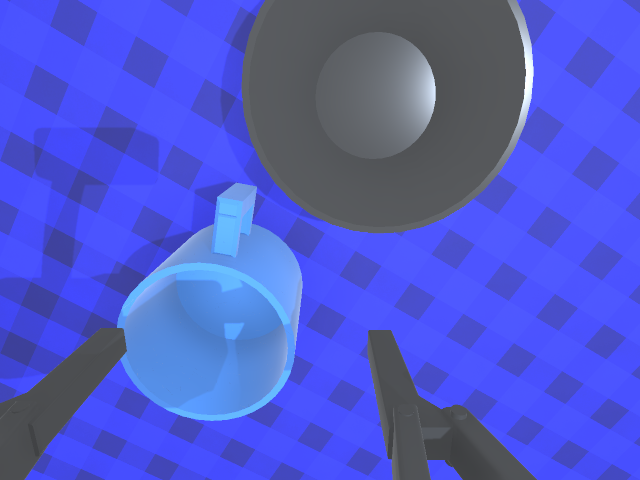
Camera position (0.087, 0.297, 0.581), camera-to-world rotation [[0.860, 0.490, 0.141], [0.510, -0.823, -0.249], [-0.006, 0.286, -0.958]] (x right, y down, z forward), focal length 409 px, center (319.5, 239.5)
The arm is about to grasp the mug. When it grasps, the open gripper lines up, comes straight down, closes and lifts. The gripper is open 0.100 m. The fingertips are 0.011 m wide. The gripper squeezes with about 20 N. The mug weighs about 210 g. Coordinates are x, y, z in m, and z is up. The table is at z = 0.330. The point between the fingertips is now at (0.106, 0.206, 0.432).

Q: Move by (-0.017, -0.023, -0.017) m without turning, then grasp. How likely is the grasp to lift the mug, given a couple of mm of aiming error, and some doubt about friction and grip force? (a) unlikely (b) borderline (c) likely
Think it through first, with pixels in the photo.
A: Open fingertips: (88, 341) and (305, 342)
Their height above the table: 0.084 m
Way in: clear.
Between the pads: nothing. They close 0.007 m short of it.
Answer: a

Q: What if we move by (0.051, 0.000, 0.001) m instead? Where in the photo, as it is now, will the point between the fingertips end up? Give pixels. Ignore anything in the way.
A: (351, 396)

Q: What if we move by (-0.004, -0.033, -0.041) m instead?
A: (224, 344)

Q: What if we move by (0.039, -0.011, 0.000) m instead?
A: (313, 401)

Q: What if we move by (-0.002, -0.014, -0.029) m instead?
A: (239, 330)

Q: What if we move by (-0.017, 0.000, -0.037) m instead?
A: (230, 286)

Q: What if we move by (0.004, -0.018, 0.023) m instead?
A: (223, 416)

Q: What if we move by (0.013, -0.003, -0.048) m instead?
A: (281, 308)

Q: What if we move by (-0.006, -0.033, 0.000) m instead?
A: (197, 392)
